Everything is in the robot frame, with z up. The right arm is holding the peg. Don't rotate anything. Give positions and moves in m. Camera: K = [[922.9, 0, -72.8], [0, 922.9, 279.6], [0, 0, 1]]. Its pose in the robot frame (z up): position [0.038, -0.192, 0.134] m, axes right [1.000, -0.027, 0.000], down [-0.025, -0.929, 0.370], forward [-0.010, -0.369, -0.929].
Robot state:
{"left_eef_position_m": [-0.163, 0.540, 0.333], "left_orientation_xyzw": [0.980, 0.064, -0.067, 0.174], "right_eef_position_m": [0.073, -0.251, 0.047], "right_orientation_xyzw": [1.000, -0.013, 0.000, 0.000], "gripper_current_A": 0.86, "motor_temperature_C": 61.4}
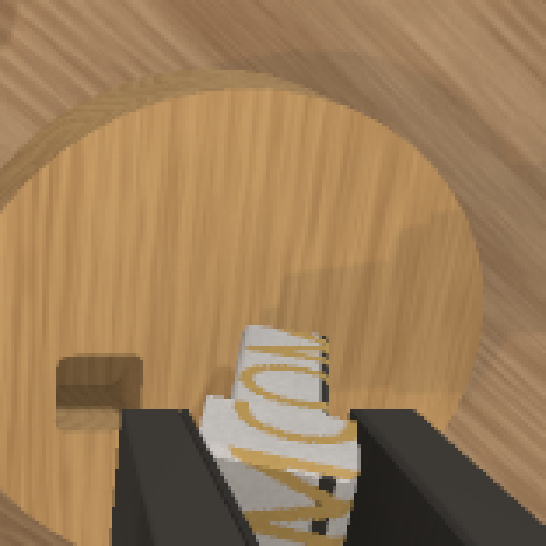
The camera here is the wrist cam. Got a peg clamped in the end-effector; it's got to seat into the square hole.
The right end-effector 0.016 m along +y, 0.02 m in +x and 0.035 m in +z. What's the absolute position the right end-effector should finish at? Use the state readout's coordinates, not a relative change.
[0.093, -0.235, 0.082]
